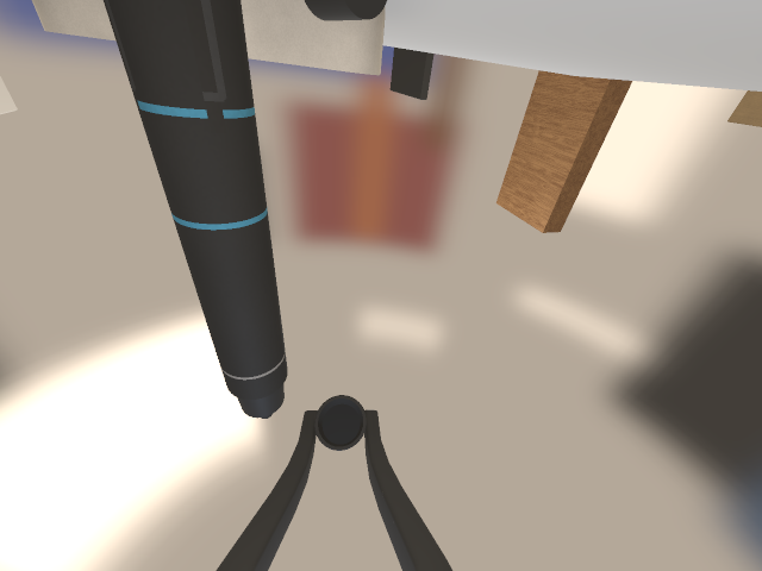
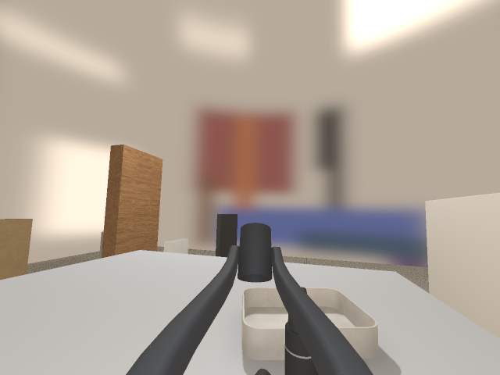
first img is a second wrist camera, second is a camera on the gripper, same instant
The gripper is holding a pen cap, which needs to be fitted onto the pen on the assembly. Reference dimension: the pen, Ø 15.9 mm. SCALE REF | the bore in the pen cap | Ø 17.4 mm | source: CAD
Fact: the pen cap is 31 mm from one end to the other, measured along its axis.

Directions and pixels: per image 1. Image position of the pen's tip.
(266, 413)
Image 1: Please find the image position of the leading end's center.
(340, 421)
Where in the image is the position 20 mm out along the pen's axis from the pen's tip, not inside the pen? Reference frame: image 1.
(272, 441)
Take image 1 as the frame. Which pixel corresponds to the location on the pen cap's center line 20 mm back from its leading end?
(341, 423)
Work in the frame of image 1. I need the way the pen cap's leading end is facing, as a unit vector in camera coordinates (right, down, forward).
[0.13, -0.39, -0.91]
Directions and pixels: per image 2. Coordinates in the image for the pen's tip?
(301, 288)
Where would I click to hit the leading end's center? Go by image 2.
(254, 278)
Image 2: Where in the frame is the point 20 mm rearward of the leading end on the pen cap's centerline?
(255, 245)
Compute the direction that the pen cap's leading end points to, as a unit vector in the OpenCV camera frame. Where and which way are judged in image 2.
[-0.02, 0.83, -0.56]
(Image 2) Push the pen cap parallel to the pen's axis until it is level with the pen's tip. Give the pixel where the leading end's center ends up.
(254, 287)
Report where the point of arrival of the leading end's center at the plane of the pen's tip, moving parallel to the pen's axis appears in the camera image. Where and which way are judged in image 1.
(341, 414)
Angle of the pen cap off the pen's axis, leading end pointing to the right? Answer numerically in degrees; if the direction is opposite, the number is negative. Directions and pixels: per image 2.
3
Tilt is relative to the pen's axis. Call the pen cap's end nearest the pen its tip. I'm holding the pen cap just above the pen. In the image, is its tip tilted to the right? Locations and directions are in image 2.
Yes
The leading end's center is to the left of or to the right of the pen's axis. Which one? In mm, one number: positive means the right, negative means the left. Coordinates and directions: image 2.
-27.1
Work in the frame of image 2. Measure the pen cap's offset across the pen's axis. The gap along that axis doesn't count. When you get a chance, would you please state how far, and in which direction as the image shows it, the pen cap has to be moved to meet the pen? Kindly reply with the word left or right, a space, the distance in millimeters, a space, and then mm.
right 27.1 mm
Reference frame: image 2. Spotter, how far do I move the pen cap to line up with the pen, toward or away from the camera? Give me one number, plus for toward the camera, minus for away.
-4.0 mm
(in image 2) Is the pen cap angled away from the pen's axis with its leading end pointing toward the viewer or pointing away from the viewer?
toward
